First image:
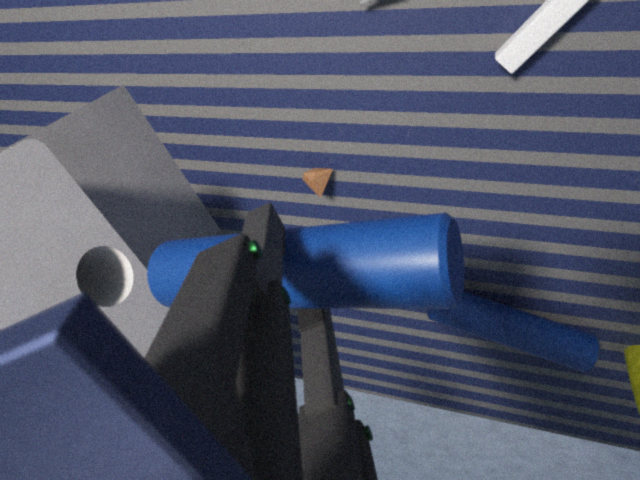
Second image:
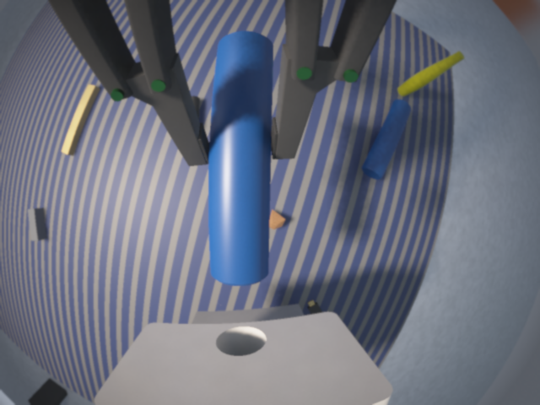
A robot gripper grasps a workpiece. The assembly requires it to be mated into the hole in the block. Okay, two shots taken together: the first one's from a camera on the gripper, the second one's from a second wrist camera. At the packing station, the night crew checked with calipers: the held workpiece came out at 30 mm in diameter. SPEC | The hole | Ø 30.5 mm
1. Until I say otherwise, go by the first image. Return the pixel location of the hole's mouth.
(106, 276)

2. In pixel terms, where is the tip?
(172, 274)

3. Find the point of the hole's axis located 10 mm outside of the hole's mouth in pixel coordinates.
(119, 273)

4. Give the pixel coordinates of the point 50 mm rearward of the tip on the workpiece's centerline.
(263, 269)

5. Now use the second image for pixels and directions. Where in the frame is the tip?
(239, 274)

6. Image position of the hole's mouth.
(240, 340)

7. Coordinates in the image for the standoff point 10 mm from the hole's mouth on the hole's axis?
(238, 327)

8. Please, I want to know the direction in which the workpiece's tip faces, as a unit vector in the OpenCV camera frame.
[-0.02, 1.00, 0.10]

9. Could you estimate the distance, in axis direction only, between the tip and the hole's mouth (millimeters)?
45 mm

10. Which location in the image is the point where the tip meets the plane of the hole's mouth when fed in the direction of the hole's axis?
(248, 342)

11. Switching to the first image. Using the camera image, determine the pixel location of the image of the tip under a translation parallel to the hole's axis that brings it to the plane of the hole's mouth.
(108, 286)

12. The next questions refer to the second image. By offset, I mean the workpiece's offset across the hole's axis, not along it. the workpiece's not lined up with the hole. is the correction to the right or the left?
to the left

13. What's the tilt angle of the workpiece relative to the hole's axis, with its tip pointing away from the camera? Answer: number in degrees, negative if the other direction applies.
4

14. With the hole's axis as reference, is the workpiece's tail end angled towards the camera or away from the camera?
Towards

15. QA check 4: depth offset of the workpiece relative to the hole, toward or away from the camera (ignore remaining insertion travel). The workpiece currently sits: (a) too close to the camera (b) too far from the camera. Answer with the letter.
a

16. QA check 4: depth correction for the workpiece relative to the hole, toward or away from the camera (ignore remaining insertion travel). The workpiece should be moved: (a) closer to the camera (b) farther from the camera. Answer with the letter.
b

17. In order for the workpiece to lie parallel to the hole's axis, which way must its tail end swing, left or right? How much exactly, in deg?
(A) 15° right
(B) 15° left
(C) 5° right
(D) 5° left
D

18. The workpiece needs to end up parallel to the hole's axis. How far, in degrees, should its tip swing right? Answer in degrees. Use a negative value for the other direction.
5

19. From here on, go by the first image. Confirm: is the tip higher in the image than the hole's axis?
No

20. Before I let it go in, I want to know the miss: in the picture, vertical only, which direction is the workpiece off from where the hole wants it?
Down
